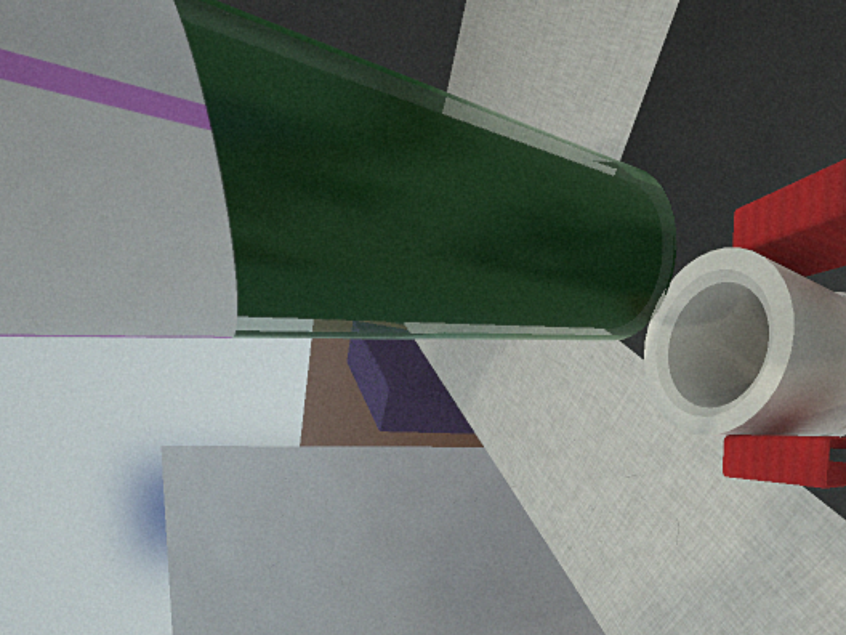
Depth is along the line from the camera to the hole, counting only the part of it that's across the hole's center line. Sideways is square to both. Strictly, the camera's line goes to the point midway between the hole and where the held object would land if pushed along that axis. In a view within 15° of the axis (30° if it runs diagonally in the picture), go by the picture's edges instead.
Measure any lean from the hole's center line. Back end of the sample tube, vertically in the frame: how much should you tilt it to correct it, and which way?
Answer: 6.3°, up
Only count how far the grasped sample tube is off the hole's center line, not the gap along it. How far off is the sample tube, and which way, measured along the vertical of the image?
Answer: 9.9 mm toward the top
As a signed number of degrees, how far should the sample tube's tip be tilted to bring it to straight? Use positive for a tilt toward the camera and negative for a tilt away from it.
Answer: +6.6°
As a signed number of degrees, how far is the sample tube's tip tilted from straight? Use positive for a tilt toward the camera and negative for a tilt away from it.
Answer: -6.6°
